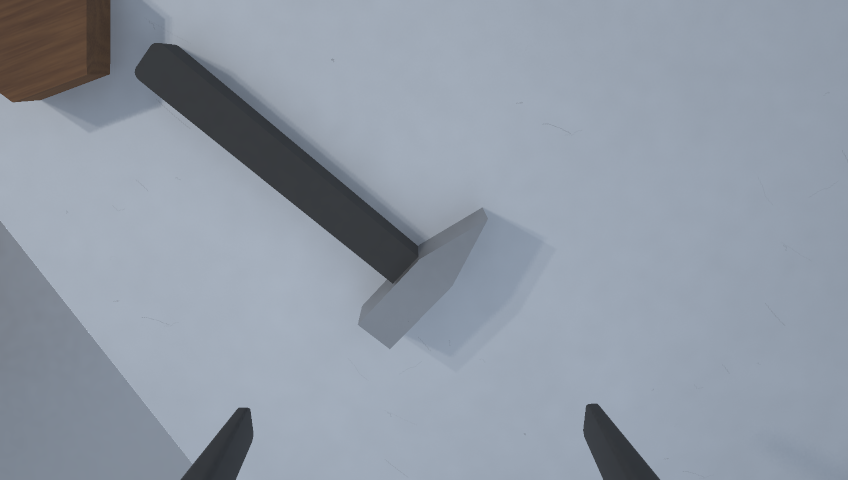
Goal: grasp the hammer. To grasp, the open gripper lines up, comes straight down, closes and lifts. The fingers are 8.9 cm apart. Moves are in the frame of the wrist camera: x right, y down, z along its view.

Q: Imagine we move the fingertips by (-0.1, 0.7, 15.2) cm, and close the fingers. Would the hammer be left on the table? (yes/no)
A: yes

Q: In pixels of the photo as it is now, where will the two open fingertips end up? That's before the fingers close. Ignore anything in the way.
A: (340, 337) and (497, 335)

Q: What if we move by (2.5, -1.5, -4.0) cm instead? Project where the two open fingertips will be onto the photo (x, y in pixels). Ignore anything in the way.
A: (313, 417) and (782, 412)

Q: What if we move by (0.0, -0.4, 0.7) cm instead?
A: (260, 399) and (576, 396)

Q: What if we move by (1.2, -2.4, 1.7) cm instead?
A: (309, 323) and (605, 320)
